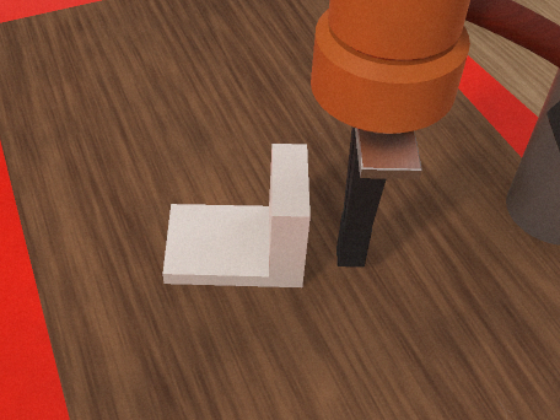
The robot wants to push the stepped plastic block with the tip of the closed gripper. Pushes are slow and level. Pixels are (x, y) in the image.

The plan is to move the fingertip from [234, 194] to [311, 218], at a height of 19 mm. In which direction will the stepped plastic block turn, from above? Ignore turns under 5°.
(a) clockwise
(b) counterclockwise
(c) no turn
a
